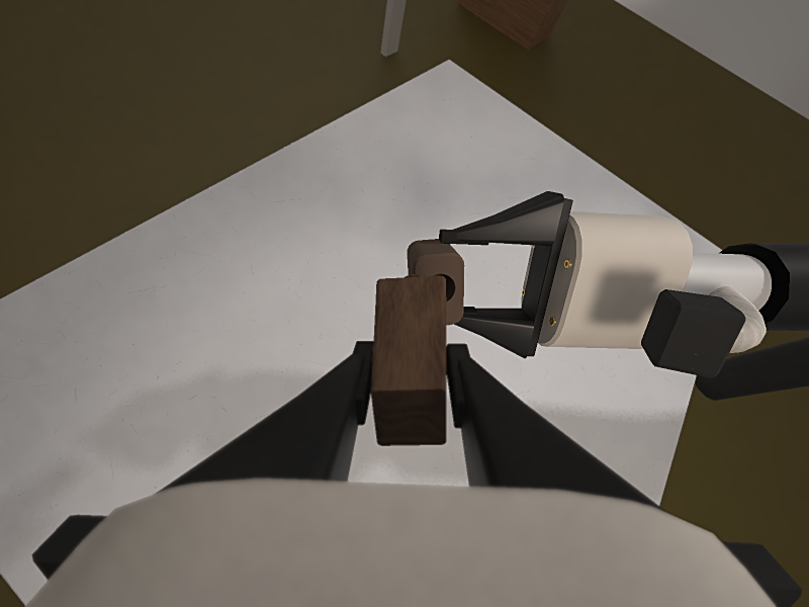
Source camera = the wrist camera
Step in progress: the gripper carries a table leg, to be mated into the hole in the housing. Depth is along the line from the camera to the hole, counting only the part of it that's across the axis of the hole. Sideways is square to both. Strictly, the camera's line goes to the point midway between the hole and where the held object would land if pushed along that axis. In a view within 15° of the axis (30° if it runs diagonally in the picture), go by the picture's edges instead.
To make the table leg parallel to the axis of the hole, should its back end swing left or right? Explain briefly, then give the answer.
Tip at [413, 289]
50 mm back along its center line: [411, 340]
If it were straight, that would be at [428, 339]
The difference has a component of 15.4 px left
At about 2.8 px/mm, that's 15.4 / 2.8 = 5.5 mm
Its back end leans asin(5.5 / 50) = 6° that way, so its tip points right
Answer: Right

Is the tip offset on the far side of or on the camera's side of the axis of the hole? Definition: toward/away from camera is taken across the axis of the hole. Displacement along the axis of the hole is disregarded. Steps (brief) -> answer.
Tip at [413, 289], hole at [439, 289]
Gap along the axis ≈ 8.5 mm
Pushed straight in, it lands at [411, 283]
Its miss has a component of 16.3 px towards the camera
Scale that way ≈ 1.76 px/mm
Offset = 16.3 / 1.76 = 9.3 mm
Answer: Camera's side

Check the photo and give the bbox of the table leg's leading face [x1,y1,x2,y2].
[398, 275, 427, 302]

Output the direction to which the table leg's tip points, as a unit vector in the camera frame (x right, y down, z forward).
[0.03, -0.41, 0.91]

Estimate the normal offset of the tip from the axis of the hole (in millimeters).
15.5

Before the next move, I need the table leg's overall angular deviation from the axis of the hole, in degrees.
7
